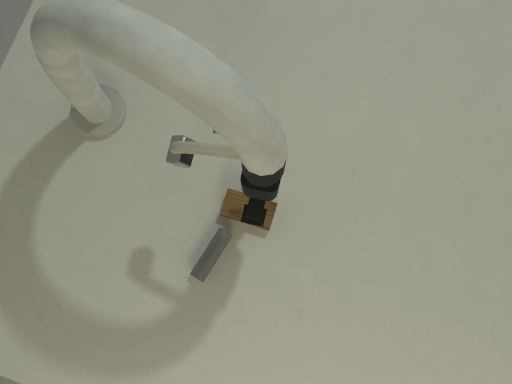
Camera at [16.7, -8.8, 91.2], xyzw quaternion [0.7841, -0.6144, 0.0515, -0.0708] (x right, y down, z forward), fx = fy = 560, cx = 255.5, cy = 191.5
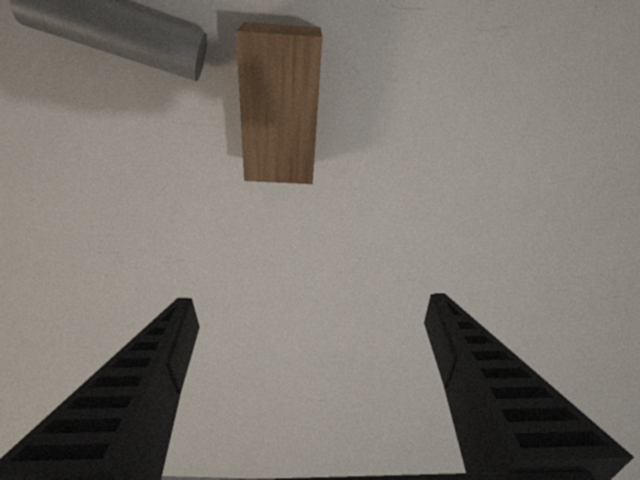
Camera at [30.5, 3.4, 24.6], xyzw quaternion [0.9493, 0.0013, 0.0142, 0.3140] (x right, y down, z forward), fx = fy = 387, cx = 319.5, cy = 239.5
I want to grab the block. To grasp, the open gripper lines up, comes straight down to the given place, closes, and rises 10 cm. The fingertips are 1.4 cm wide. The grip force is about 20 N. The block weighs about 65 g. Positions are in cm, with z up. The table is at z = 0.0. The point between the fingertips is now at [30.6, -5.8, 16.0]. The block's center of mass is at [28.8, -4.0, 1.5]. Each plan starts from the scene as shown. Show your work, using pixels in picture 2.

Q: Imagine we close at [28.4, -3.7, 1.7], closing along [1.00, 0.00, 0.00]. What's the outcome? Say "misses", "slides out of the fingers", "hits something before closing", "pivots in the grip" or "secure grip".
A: Open fingertips: [208, 103] and [336, 103]
Their height above the table: 1.7 cm
Way in: clear.
The fingers overlap it by 1.3 cm from their tips.
Width at the pads: 4.2 cm
Once gripped, the pads press on it head-on.
Weight: about 65 g
Center of mass: [280, 108], 0.3 cm horizontally from the middle of where it's gripped
The pads can hold that.
Answer: secure grip

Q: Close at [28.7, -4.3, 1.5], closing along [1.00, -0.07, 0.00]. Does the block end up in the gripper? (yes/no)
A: Open fingertips: [216, 107] and [340, 116]
Their height above the table: 1.5 cm
Way in: clear.
The fingers overlap it by 1.6 cm from their tips.
Width at the pads: 4.2 cm
Once gripped, the pads press on it head-on.
Weight: about 65 g
Center of mass: [280, 108], 0.2 cm horizontally from the middle of where it's gripped
The pads can hold that.
Answer: yes

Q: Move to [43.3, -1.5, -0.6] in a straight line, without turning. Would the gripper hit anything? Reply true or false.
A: Path of the gripper's tip: [312, 310] to [518, 56]
Height above the table: 16.0 cm to -0.6 cm
After 20.7 cm, a finger hits the table at [456, 48].
Answer: true

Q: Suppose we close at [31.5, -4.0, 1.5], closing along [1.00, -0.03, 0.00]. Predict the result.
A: Open fingertips: [262, 105] and [386, 109]
Their height above the table: 1.5 cm
Way in: a finger hits the block at [259, 125].
Answer: A finger hits the block on the way in.

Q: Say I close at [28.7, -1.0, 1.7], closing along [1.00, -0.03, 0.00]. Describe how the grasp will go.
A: Open fingertips: [205, 50] and [342, 55]
Their height above the table: 1.7 cm
Way in: a finger hits the solid steel rod at [195, 62].
Answer: A finger hits the solid steel rod on the way in.

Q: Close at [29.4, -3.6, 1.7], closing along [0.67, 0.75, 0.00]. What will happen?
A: Open fingertips: [252, 146] and [334, 50]
Their height above the table: 1.7 cm
Way in: a finger hits the block at [257, 163].
Answer: A finger hits the block on the way in.
